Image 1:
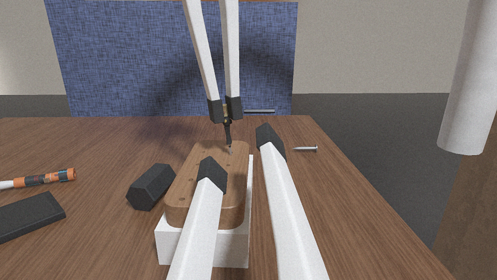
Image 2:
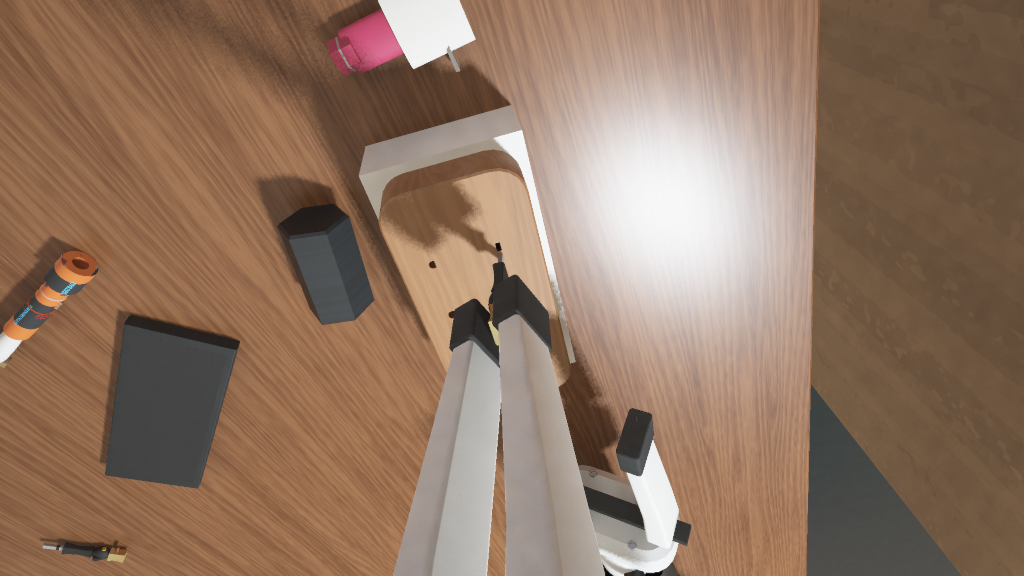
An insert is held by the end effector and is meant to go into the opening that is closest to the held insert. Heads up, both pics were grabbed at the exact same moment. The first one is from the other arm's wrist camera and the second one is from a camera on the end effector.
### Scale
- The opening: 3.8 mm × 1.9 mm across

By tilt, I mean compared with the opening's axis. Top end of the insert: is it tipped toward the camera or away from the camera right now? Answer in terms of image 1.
away

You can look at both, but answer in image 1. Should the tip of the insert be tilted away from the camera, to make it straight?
Yes

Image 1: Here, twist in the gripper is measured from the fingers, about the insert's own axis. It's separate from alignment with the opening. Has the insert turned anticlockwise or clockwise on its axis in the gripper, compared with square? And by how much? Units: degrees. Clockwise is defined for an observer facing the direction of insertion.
Can't tell exactly from this view: probably between 47.0° clockwise and 17.0° clockwise. A closer look or another angle would help.

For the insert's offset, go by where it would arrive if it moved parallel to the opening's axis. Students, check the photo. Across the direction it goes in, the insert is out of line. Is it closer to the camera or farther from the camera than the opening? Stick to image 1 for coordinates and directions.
Closer

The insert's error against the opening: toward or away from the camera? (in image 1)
Toward

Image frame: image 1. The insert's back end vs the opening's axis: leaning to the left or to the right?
left

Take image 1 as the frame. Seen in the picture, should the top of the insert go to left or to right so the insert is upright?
right

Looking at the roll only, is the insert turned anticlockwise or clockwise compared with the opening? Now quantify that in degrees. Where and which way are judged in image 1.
Can't tell exactly from this view: somewhere between 19.0° clockwise and 11.0° anticlockwise. A closer look or another angle would help.

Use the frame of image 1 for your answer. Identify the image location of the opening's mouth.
(231, 152)

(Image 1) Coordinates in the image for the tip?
(230, 154)

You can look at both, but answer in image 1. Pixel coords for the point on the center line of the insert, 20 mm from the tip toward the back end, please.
(228, 133)

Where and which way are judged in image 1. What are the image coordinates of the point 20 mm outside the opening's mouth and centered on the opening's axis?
(231, 132)

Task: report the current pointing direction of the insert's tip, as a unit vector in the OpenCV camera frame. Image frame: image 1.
[0.11, 0.95, 0.31]

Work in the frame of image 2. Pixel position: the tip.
(501, 256)

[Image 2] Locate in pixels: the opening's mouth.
(498, 246)

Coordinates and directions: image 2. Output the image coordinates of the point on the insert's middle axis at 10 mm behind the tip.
(500, 270)

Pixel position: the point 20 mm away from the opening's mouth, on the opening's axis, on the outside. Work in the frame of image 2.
(504, 276)

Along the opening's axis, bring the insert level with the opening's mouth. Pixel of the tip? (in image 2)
(501, 256)

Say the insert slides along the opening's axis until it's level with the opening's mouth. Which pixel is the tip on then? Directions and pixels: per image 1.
(230, 154)
